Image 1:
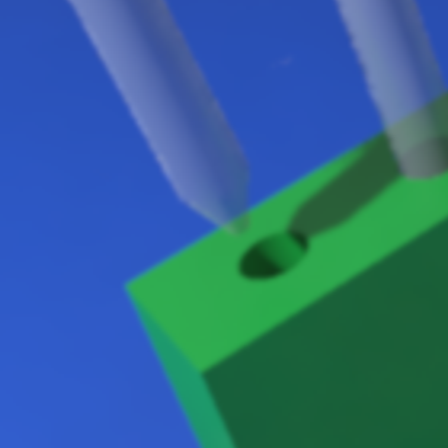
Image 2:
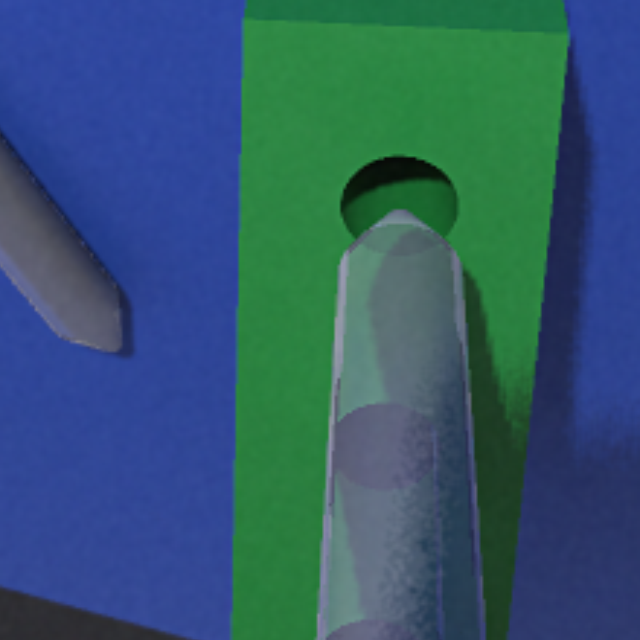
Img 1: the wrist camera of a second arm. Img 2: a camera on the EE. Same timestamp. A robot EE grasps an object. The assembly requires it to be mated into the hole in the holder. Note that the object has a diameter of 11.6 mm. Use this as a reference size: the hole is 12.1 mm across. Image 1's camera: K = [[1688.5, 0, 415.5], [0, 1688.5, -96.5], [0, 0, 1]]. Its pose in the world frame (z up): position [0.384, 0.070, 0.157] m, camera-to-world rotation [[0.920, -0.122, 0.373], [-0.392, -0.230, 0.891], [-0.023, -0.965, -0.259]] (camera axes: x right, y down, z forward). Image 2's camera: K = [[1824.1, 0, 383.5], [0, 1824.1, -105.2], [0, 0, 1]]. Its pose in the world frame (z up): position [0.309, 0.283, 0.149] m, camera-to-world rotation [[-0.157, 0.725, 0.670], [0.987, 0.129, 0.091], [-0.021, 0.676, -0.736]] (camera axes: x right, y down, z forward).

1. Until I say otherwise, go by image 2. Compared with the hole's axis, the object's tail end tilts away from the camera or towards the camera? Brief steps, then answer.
Tip at (400, 222)
50 mm back along its center line: (401, 572)
If it were straight, that would be at (402, 615)
The difference has a component of 41.3 px towards the camera
At about 10.47 px/mm, that's 41.3 / 10.47 = 3.9 mm
Its tail end leans asin(3.9 / 50) = 4° that way, so its tip points away from the camera
Answer: Towards
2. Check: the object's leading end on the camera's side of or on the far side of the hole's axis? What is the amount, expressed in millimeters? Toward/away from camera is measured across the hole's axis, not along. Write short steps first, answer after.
Image 2: tip at (400, 222), hole at (399, 206)
Image 1: tip at (240, 228), hole at (273, 255)
Let g be the gap along the axis, d the offset away from image 2's camera, and s the offset to the right in image 2
s ≈ 0.1 mm
In image 2 it looks 1.5 mm out along the axis: 0.56 g + 0.83 d = 1.5
In image 1 it looks 5.9 mm out along the axis: 0.84 g + 0.15 d + 0.52 s = 5.9
Solving: g = 7.5 mm, d = -3.3 mm
Answer: Camera's side, 3.3 mm
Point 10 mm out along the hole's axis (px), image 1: (252, 205)
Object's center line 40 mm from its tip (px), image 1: (130, 24)
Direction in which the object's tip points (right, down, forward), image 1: [0.36, 0.83, 0.43]
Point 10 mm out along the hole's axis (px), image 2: (399, 264)
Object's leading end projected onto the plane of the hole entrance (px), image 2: (400, 179)
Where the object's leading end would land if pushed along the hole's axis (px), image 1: (256, 266)
